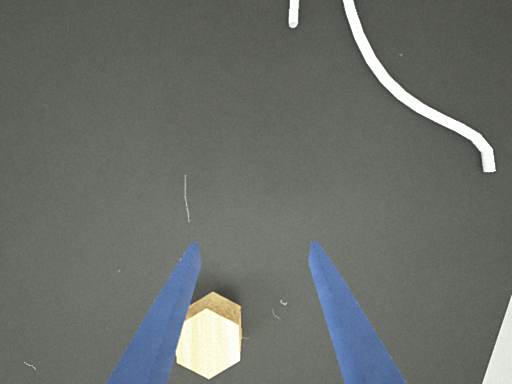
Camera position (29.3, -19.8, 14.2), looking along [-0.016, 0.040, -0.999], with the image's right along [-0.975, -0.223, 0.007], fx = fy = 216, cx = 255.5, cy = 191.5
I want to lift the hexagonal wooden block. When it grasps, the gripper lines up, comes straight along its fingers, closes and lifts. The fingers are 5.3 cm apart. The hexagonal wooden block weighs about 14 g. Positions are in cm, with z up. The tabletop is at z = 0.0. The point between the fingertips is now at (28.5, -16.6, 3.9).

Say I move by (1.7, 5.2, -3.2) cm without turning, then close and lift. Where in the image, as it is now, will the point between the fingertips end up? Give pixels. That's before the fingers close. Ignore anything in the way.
(210, 307)

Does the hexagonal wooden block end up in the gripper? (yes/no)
yes

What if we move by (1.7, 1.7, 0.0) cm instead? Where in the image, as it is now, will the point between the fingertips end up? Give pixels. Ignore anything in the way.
(213, 277)

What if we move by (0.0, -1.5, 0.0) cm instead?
(262, 221)

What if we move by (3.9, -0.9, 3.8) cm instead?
(136, 233)

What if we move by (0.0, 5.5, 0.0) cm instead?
(230, 359)

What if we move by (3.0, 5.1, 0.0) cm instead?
(171, 339)

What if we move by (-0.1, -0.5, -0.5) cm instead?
(258, 238)

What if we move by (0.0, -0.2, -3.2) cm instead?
(255, 232)
